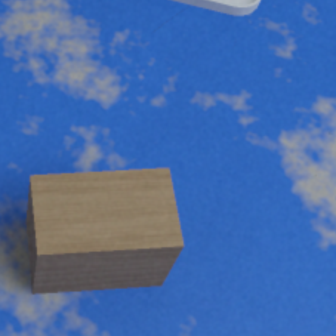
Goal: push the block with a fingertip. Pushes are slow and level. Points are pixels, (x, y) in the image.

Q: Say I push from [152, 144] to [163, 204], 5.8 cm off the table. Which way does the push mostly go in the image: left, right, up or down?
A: down

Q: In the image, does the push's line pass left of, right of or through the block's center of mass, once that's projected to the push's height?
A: Right of it

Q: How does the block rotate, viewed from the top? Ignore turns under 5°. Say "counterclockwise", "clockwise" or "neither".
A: clockwise
